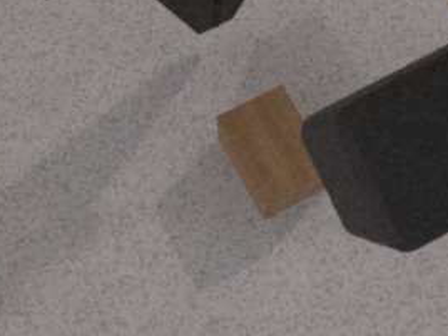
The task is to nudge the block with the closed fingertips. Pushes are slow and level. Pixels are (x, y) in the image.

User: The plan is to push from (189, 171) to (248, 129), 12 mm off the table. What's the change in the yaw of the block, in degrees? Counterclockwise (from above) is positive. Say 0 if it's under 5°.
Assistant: -40
